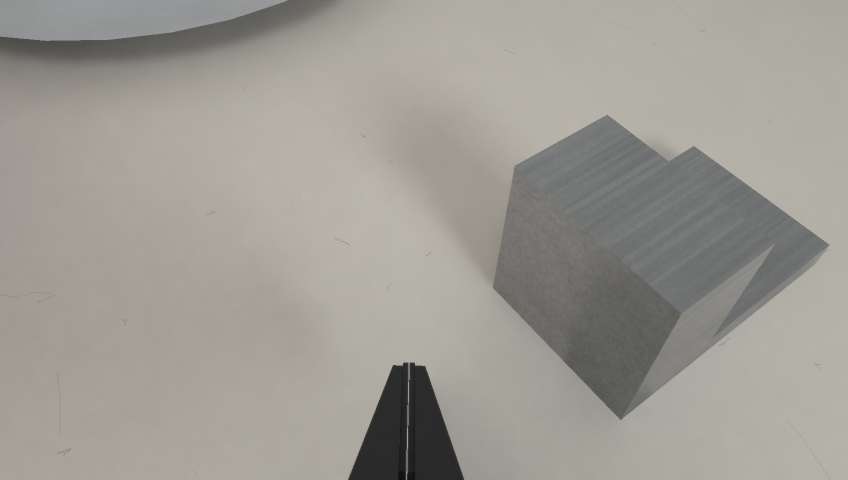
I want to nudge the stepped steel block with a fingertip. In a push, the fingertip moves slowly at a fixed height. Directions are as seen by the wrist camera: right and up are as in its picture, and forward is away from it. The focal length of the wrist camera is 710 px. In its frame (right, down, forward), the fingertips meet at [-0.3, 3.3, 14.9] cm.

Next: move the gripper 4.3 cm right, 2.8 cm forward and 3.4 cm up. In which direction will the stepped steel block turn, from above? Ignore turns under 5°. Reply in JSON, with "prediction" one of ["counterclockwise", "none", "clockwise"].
{"prediction": "clockwise"}

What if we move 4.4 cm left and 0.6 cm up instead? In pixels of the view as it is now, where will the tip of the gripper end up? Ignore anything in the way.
[200, 370]

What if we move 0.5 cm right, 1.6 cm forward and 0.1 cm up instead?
[432, 378]
